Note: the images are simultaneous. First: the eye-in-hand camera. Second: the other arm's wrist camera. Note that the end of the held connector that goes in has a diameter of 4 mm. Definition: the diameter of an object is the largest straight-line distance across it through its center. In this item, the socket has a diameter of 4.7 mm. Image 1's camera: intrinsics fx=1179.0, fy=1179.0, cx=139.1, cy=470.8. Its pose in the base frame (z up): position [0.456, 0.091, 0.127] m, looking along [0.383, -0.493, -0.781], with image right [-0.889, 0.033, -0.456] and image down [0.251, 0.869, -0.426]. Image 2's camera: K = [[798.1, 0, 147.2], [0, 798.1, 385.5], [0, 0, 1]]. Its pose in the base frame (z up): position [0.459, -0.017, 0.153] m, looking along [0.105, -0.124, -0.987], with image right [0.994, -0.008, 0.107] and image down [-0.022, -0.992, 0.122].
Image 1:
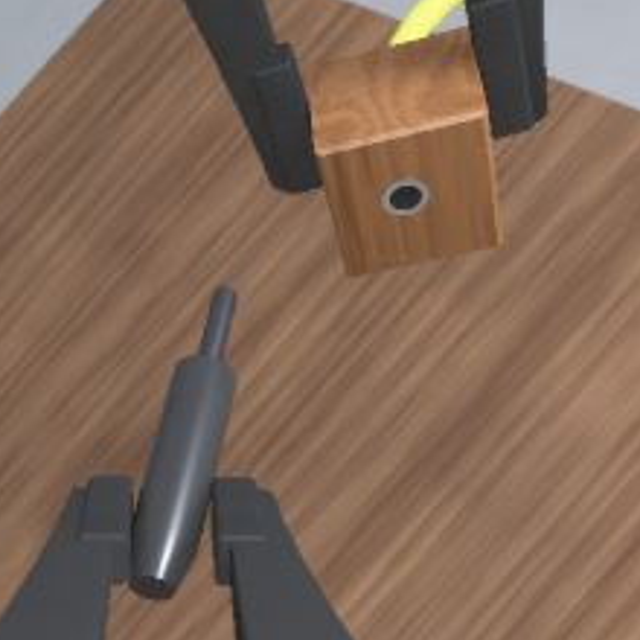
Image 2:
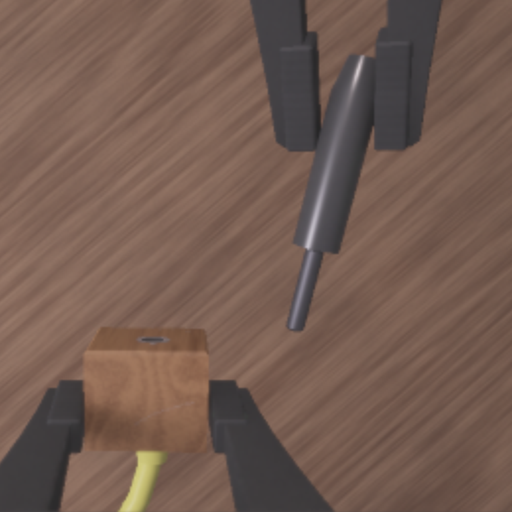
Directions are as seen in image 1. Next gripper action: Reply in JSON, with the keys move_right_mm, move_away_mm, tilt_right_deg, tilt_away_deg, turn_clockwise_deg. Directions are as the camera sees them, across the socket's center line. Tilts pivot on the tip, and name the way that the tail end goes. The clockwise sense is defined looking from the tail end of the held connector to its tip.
{"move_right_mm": 28.2, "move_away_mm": -14.9, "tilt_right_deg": 11, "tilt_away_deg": 1, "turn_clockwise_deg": 0}
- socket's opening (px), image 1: (405, 197)
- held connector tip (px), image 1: (226, 292)
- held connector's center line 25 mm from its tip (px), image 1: (196, 412)
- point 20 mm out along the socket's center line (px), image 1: (421, 296)
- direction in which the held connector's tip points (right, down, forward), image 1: [0.22, -0.80, 0.56]
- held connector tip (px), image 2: (294, 330)
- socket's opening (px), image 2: (153, 339)
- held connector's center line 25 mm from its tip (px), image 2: (324, 214)
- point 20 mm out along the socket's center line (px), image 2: (153, 240)
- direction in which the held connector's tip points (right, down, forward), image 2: [-0.19, 0.93, 0.30]
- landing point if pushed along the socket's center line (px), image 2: (294, 332)
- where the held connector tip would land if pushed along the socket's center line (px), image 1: (226, 290)

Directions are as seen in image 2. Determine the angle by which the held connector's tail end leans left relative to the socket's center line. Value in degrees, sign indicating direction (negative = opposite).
-11

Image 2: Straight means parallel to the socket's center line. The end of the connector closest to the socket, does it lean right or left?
It leans left.
